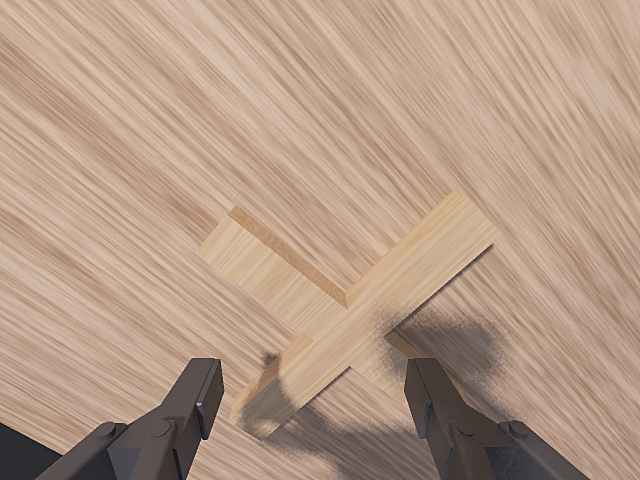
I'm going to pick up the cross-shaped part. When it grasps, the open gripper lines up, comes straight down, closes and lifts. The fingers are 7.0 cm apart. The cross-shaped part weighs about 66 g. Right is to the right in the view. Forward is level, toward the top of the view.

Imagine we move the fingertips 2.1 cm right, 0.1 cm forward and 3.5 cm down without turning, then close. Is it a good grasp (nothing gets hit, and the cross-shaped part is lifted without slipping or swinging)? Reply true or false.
false
